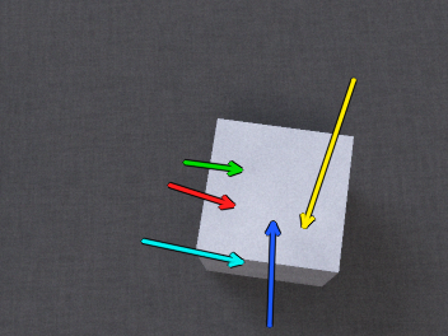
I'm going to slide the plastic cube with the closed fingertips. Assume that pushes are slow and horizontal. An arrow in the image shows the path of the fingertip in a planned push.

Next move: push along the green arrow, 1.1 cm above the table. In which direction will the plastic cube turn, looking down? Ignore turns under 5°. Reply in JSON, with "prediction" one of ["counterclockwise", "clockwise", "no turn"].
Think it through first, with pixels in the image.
The push goes from (185, 162) to (240, 169).
In the image, it goes mostly right.
The center of mass is at (273, 209). Projected to the push's height, it's at (272, 217).
The push's line passes above the center of mass.
Pushing right, above the center of mass, turns it clockwise.
Answer: {"prediction": "clockwise"}
